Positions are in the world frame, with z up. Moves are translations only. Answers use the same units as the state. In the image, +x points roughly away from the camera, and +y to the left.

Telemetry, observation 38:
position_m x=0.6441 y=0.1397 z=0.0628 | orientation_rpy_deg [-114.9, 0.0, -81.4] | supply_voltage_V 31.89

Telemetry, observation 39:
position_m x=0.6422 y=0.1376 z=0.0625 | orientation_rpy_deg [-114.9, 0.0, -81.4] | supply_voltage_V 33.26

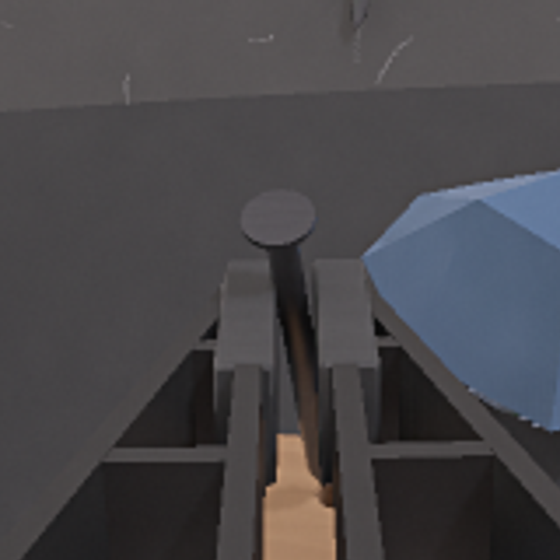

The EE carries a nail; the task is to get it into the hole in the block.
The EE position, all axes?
x=0.6422 y=0.1376 z=0.0625
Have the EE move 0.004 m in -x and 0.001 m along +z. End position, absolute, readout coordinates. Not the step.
x=0.6382 y=0.1376 z=0.0635
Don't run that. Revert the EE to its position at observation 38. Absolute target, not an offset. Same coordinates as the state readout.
x=0.6441 y=0.1397 z=0.0628
